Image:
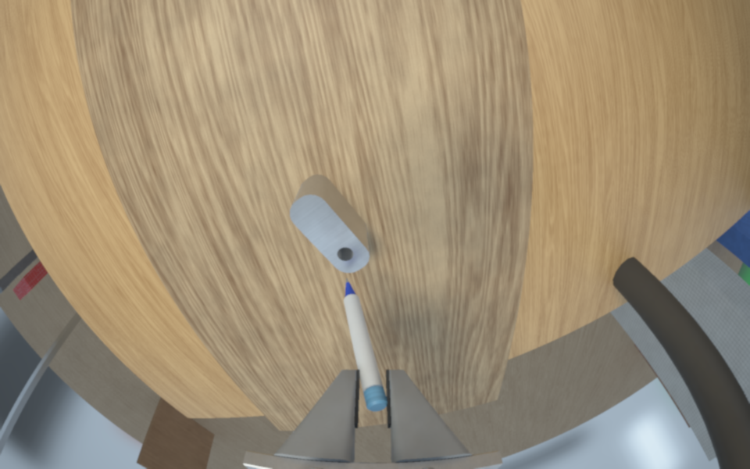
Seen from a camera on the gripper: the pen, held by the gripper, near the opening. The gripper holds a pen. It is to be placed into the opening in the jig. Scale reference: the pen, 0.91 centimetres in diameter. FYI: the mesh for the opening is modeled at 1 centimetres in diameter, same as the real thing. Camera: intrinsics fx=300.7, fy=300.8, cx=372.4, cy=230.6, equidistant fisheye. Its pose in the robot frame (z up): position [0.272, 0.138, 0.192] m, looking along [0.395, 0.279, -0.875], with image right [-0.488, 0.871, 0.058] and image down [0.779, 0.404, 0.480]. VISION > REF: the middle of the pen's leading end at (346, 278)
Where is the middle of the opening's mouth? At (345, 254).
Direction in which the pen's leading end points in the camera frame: [-0.20, -0.47, 0.86]
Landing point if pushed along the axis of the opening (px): (346, 274)
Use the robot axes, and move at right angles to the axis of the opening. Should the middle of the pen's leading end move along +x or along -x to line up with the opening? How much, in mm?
13.6 mm -x
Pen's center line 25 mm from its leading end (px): (352, 305)
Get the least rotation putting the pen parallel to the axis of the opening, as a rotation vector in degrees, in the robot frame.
[7, 4, 0]
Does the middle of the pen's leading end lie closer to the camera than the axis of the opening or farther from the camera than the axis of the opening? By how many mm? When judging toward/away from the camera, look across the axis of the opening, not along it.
15.7 mm farther
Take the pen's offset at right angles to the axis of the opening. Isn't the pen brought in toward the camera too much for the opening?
No
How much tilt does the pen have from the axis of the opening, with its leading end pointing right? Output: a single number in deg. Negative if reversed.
-8
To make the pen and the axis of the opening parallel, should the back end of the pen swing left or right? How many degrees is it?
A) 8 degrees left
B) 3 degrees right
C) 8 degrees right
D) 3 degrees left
A
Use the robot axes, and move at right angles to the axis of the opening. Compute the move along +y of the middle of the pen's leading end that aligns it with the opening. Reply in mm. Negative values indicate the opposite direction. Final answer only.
-7.8
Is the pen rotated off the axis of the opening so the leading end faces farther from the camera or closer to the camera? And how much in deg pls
1 degree farther
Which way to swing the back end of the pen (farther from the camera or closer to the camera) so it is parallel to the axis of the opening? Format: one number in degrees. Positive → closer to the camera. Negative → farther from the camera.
-1
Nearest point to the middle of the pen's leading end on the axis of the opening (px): (345, 258)
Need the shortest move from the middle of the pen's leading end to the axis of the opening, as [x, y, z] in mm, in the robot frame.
[-13.6, -7.8, 0.0]
